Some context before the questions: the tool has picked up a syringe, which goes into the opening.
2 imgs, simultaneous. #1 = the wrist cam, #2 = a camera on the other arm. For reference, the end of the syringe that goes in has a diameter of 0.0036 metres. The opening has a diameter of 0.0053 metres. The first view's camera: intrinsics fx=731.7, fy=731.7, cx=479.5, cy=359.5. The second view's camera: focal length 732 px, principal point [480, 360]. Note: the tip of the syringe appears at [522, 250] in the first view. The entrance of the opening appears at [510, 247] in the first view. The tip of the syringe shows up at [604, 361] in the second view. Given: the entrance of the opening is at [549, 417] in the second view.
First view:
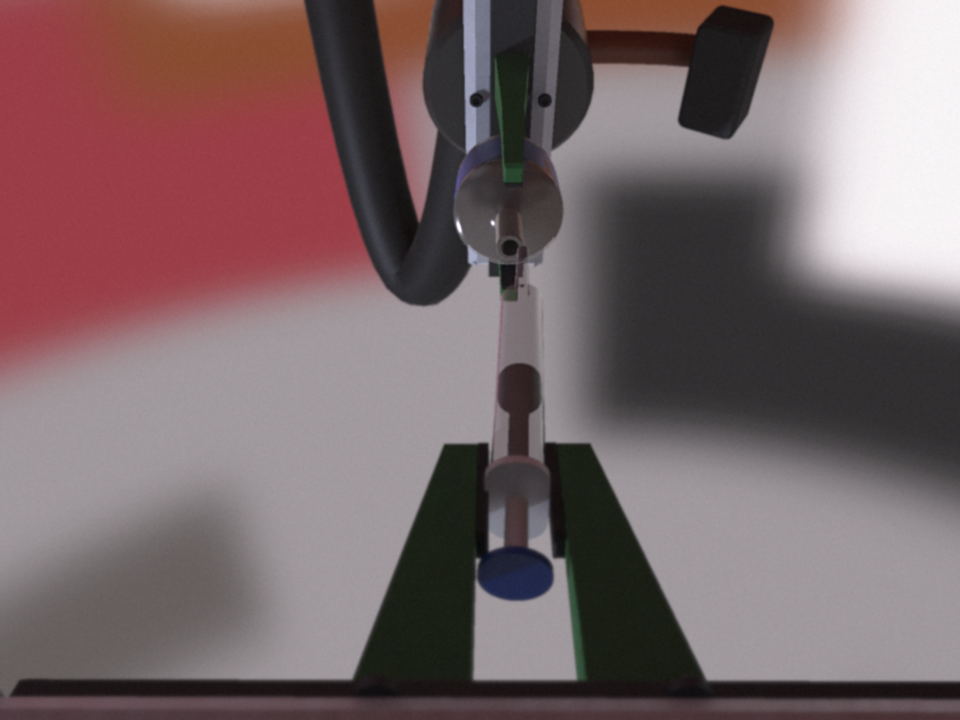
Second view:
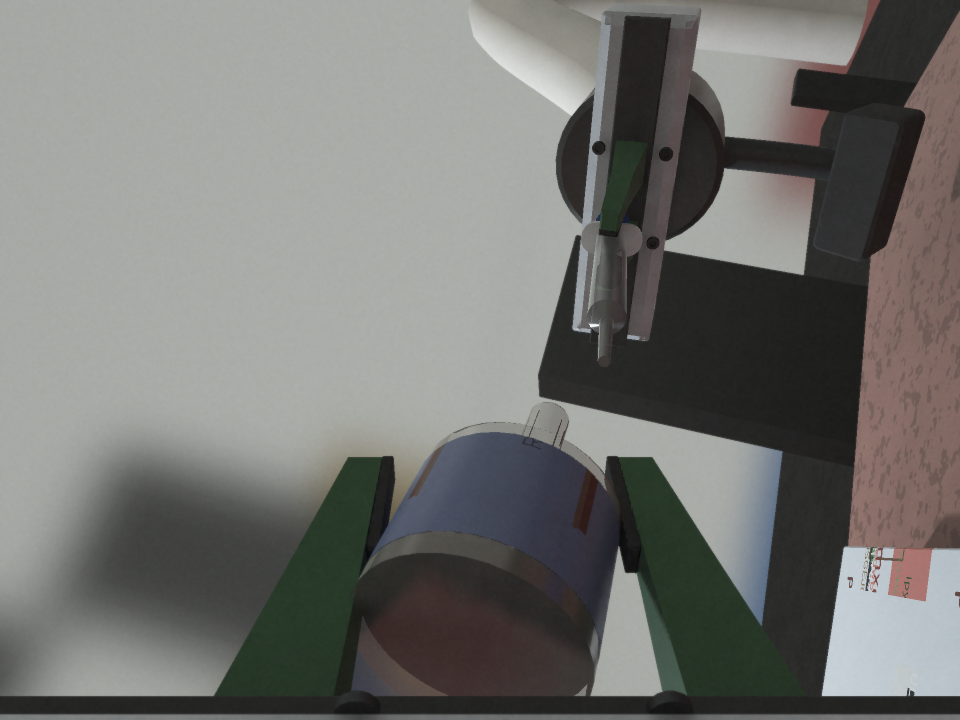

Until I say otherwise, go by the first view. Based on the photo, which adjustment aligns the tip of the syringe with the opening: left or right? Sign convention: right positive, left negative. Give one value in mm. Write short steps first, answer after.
Tip at [522, 250], opening at [510, 247]
Gap along the axis ≈ 20.9 mm
Pushed straight in, it lands at [520, 221]
Its miss has a component of 12.2 px right
Scale that way ≈ 3.46 px/mm
Offset = 12.2 / 3.46 = 3.5 mm
Final answer: -3.5
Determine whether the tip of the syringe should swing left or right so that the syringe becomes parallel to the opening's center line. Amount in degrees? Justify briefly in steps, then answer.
Tip at [522, 250]
50 mm back along its center line: [520, 368]
If it were straight, that would be at [531, 347]
The difference has a component of 12.7 px left
At about 4.85 px/mm, that's 12.7 / 4.85 = 2.6 mm
Its rear end leans asin(2.6 / 50) = 3° that way, so its tip points right
Final answer: Left, 3°
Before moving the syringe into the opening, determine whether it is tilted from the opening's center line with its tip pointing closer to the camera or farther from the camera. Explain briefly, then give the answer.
If it were straight, the syringe would be seen about 23° from end-on
It's seen about 29° from end-on
Its rear end leans 29 - 23 = 6° farther from the camera, so its tip points closer to the camera
Final answer: Closer
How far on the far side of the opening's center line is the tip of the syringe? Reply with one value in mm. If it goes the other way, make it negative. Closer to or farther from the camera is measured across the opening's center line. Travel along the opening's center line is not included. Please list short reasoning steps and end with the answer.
The first view: tip at [522, 250], opening at [510, 247]
The second view: tip at [604, 361], opening at [549, 417]
Let g be the gap along the axis, d the offset away from the first view's camera, and s the offset to the right in the first view
s ≈ 3.5 mm
In the first view it looks 0.9 mm out along the axis: 0.39 g + 0.92 d - 0.02 s = 0.9
In the second view it looks 16.0 mm out along the axis: 0.59 g - 0.12 d + 0.8 s = 16.0
Solving: g = 20.8 mm, d = -7.8 mm
Final answer: -7.8
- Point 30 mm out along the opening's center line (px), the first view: [512, 293]
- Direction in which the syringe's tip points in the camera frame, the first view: [0.06, -0.61, 0.79]
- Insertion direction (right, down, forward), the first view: [0.02, -0.52, 0.85]
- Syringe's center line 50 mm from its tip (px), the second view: [609, 279]
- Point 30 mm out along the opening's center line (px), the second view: [574, 348]
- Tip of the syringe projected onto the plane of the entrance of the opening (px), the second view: [589, 412]
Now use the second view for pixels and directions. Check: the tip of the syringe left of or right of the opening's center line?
Right
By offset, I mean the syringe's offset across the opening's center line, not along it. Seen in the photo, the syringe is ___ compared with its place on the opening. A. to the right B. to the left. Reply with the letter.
A
